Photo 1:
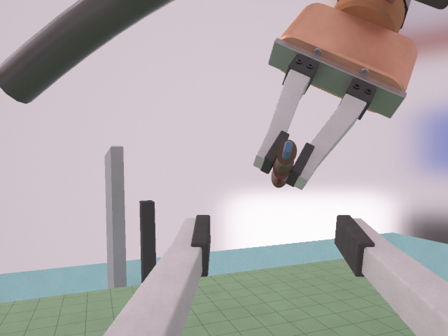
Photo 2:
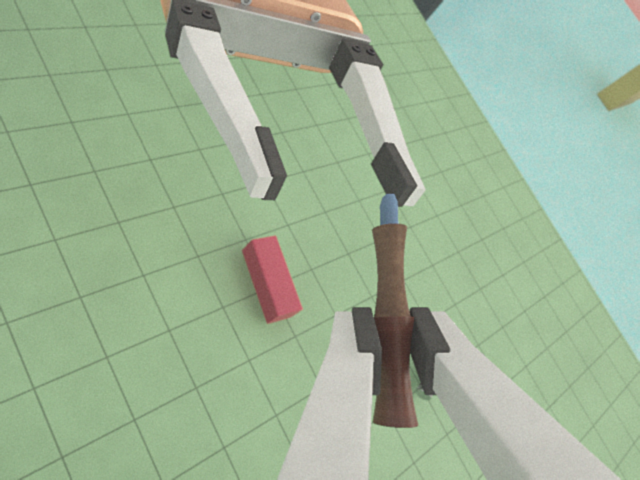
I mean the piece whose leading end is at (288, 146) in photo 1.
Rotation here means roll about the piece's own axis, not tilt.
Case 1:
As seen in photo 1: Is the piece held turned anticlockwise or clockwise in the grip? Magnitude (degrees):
13° anticlockwise

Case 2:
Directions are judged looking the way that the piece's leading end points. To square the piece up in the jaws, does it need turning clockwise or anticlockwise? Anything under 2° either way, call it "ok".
Anticlockwise

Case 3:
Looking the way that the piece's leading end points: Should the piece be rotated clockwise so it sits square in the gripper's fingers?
No

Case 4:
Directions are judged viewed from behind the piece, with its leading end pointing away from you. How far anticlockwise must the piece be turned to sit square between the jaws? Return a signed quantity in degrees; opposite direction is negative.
+13
